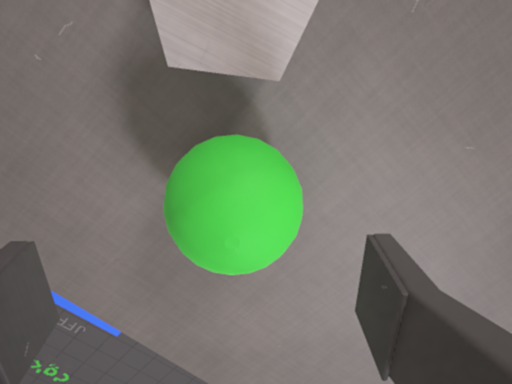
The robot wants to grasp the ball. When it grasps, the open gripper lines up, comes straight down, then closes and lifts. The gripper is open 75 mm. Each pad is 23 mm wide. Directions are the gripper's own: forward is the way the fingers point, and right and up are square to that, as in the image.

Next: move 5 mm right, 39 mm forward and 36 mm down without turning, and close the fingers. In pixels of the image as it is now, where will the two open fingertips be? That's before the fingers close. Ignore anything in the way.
(136, 288) and (329, 284)

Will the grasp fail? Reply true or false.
true

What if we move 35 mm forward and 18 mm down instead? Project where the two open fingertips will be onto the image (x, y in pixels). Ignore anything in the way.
(112, 255) and (323, 250)

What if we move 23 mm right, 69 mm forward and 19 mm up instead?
(183, 125) and (371, 123)

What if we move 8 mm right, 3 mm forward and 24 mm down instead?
(104, 341) and (372, 334)

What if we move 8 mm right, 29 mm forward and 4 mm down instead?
(121, 231) and (354, 226)

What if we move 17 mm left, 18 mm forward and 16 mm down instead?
(34, 284) and (280, 278)

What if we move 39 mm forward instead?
(105, 206) and (325, 202)

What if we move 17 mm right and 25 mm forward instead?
(145, 226) and (388, 221)
